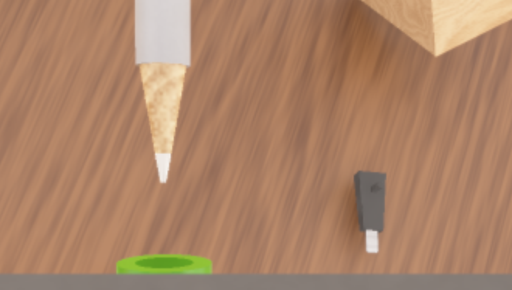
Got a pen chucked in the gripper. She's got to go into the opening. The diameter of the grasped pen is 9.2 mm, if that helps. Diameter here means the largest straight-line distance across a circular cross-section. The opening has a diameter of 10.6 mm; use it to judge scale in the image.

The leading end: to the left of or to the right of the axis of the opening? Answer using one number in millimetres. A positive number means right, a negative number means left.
0
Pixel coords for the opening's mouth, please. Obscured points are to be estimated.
(164, 262)
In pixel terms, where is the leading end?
(163, 181)
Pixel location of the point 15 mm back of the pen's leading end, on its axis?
(162, 92)
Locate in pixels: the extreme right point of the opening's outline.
(193, 262)
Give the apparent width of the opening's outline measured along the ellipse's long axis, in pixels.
59
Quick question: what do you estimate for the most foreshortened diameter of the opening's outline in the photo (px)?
11
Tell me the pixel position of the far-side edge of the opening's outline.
(164, 257)
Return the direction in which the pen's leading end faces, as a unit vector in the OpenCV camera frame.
[-0.02, 0.97, 0.22]
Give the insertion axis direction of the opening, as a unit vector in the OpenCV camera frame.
[0.00, 0.97, 0.25]
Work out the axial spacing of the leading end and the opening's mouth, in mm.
14
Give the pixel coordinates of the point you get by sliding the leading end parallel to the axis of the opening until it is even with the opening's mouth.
(164, 262)
